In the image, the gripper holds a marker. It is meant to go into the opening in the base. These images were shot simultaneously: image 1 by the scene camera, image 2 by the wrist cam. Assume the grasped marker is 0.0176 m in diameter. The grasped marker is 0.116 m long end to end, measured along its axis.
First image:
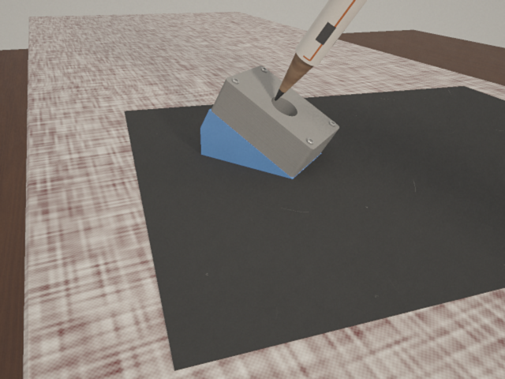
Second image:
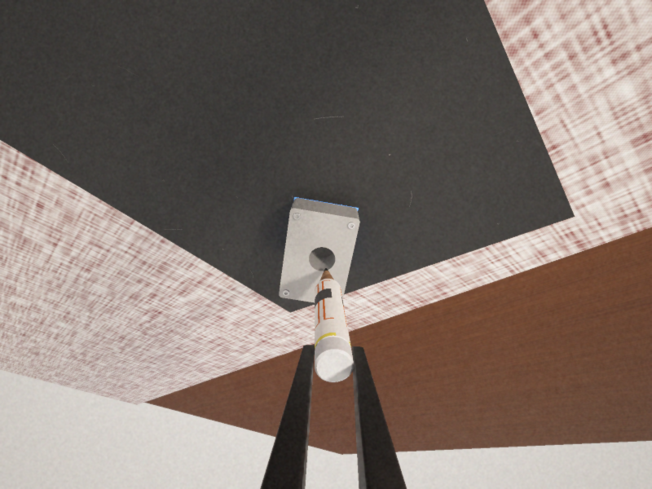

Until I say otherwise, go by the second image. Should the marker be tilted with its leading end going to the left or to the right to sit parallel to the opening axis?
Right

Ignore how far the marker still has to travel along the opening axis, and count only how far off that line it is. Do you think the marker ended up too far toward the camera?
No

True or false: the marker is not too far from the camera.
False

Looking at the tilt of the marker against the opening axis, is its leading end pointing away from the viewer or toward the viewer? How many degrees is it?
5 degrees away

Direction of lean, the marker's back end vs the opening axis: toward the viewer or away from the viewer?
Toward
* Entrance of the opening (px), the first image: (284, 106)
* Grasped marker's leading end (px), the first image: (275, 100)
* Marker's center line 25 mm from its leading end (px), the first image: (295, 72)
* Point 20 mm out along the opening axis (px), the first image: (298, 82)
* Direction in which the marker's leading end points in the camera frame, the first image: [-0.49, 0.58, 0.66]
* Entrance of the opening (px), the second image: (322, 259)
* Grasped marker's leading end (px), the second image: (325, 268)
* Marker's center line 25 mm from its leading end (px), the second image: (327, 282)
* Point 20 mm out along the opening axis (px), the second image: (321, 271)
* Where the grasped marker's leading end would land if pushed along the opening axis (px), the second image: (326, 268)
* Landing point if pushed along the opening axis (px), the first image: (274, 101)

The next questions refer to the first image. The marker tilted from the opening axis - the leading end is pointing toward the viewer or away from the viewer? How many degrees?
4 degrees away

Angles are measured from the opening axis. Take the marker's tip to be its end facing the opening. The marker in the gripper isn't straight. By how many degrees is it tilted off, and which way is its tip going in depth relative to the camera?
4°, tip away from the camera

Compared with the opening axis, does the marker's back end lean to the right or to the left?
Right

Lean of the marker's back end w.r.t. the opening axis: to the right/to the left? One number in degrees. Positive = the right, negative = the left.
5
